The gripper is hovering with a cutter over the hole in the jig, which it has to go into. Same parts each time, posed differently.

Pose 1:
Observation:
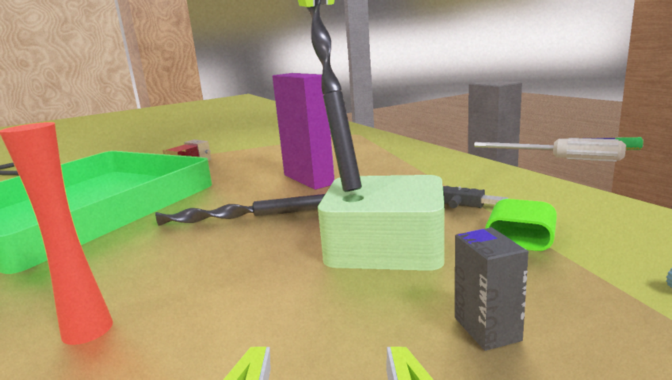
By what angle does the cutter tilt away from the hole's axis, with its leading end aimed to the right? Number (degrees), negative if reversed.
+8

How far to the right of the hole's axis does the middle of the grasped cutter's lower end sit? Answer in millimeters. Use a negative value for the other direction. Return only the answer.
0
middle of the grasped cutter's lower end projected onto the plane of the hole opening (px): [353, 196]
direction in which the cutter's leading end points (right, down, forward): [0.21, 0.98, 0.00]

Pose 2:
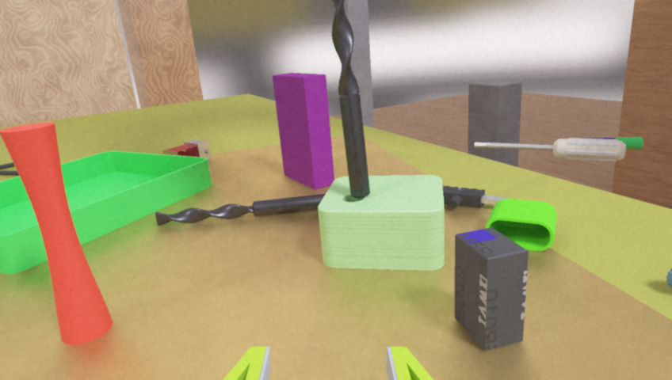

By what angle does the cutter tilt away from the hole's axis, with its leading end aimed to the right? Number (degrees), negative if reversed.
+3

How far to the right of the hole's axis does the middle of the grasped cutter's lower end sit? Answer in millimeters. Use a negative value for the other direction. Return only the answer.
+4
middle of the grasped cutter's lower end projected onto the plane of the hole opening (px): [360, 196]
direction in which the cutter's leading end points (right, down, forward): [0.13, 0.96, 0.26]

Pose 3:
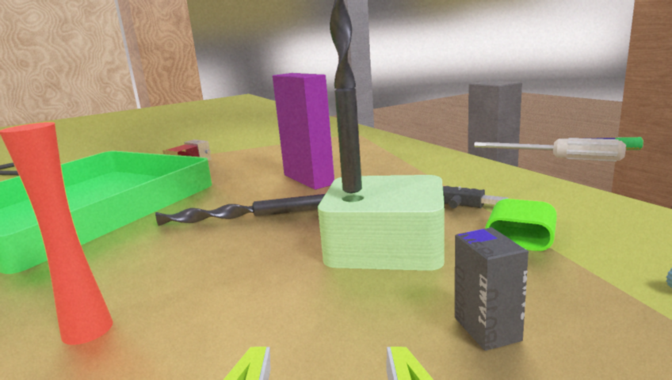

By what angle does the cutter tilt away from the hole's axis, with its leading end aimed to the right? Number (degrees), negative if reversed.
0

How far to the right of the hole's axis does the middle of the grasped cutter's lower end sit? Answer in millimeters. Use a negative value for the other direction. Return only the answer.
0
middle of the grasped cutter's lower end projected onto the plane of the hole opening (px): [352, 198]
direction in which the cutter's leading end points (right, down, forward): [0.08, 0.95, 0.31]
